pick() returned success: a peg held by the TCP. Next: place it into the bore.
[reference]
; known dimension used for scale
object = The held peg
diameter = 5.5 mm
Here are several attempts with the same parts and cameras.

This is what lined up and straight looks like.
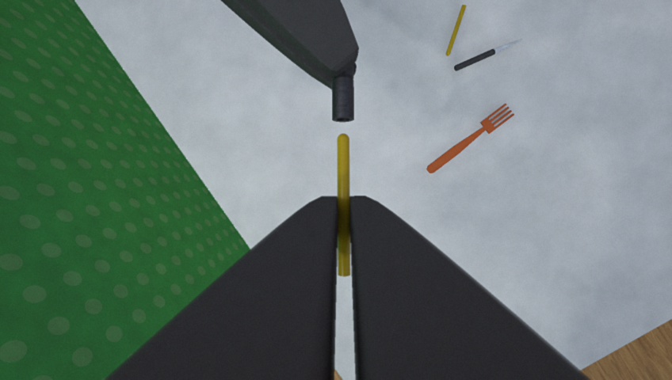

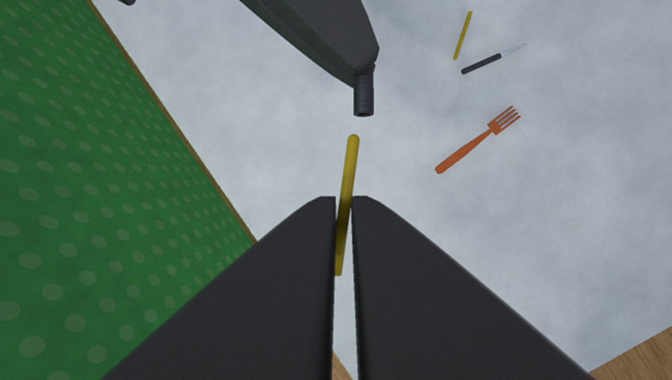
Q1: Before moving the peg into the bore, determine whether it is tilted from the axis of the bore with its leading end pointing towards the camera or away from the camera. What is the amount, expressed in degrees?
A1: towards, 0.6°
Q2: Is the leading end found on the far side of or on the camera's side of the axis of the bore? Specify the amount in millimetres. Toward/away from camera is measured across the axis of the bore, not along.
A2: camera's side, 10 mm
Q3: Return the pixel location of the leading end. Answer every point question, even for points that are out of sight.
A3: (354, 134)
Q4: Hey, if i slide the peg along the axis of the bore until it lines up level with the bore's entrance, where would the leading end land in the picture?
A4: (354, 107)
